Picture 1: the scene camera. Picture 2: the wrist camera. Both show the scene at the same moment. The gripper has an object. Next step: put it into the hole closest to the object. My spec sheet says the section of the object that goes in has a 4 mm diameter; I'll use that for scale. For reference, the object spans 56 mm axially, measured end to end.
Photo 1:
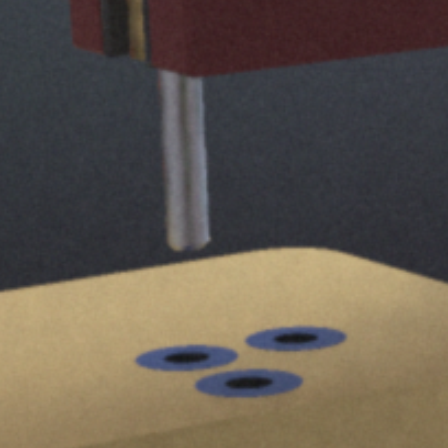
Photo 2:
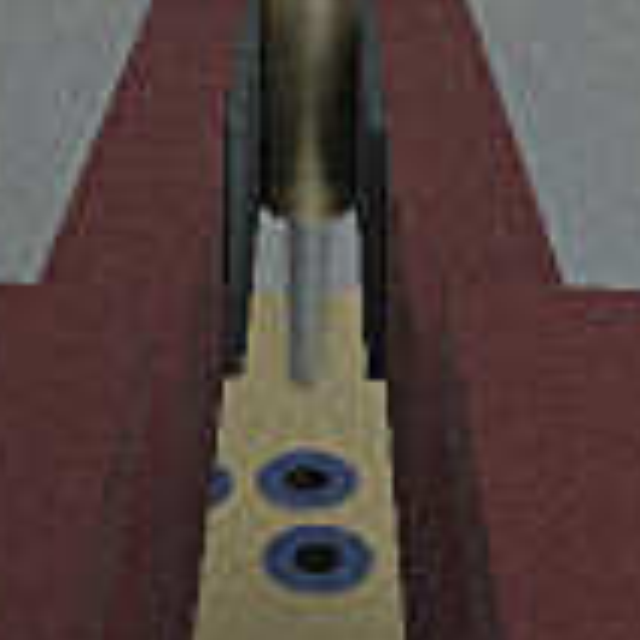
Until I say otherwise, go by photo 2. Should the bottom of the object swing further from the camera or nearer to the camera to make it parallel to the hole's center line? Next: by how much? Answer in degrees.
1° further
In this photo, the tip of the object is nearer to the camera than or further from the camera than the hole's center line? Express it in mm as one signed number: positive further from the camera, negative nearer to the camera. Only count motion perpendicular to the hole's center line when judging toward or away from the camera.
-0.7
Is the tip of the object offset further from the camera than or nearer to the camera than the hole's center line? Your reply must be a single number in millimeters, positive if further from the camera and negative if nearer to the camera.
-0.7
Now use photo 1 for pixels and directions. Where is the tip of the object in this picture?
(188, 247)
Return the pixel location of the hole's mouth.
(186, 358)
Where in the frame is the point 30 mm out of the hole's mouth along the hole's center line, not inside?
(172, 38)
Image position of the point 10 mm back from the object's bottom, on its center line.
(182, 141)
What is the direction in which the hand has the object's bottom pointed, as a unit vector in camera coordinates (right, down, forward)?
[0.07, 0.93, 0.36]
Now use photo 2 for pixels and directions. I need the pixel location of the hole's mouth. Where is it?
(307, 479)
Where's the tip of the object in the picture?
(307, 381)
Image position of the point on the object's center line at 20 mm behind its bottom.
(308, 182)
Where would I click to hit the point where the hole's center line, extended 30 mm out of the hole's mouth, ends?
(308, 187)
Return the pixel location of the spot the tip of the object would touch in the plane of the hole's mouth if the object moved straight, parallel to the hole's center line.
(307, 483)
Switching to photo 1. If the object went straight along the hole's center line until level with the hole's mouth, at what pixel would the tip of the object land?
(193, 357)
